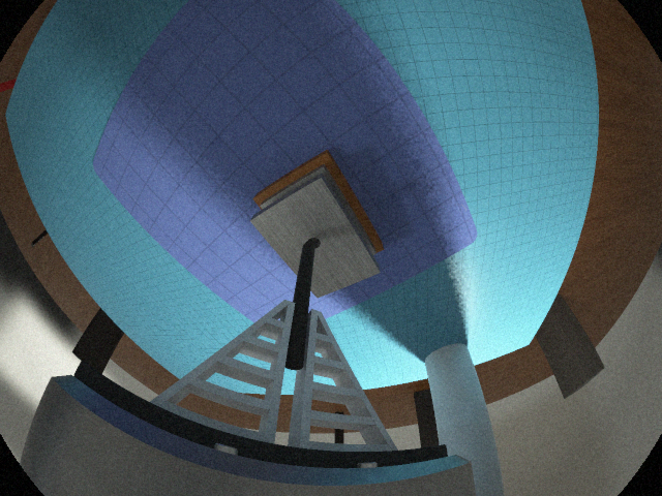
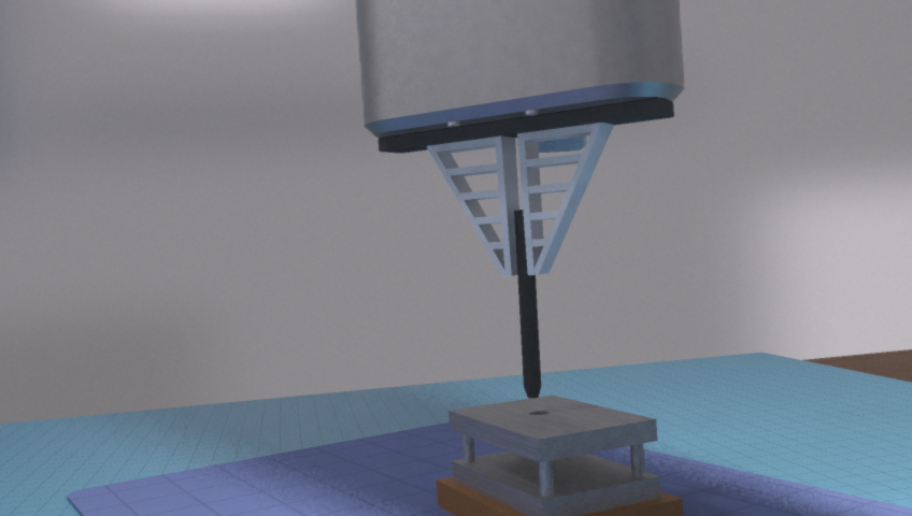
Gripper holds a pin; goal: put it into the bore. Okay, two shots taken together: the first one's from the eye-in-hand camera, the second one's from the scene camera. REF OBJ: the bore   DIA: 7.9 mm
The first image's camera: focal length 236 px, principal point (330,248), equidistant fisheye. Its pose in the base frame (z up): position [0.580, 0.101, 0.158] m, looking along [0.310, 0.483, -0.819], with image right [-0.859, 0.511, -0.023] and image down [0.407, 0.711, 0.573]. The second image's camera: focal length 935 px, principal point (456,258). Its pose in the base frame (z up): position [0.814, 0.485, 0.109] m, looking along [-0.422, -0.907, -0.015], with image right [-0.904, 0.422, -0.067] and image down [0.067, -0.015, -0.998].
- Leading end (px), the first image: (309,243)
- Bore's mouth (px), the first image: (313,243)
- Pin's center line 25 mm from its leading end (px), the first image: (305,272)
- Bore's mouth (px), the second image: (538,413)
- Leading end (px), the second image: (533,397)
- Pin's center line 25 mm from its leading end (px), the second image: (529,335)
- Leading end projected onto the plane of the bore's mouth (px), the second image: (534,411)
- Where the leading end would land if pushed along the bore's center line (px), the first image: (310,238)

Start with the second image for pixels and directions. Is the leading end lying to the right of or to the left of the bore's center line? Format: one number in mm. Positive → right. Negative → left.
-1.9

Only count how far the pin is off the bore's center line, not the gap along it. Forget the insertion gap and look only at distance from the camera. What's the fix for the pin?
Move it toward the camera.

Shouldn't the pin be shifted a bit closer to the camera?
Yes

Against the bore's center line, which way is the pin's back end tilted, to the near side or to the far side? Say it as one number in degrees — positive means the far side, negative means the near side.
-0.4

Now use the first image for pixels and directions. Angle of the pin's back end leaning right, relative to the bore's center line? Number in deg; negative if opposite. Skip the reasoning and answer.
0.8

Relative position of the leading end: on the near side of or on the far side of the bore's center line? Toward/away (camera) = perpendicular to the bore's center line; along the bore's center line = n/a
Near side

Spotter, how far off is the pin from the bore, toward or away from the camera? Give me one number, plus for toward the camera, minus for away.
+3.0 mm
